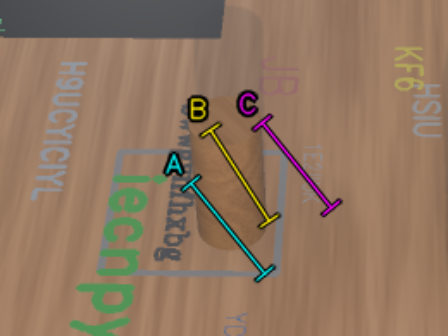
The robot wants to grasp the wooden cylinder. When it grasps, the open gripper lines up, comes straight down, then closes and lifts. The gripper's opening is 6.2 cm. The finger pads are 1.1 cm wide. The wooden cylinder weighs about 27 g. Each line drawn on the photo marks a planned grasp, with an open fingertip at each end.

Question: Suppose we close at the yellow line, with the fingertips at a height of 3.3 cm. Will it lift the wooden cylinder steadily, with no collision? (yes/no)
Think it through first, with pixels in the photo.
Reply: Open fingertips: (210, 130) and (269, 221)
Way in: clear.
The fingers overlap it by 2.9 cm from their tips.
Width at the pads: 3.0 cm
Once gripped, the pads press on it head-on.
Weight: about 27 g
Center of mass: (228, 174), 0.3 cm horizontally from the middle of where it's gripped
The pads can hold that.
Answer: yes
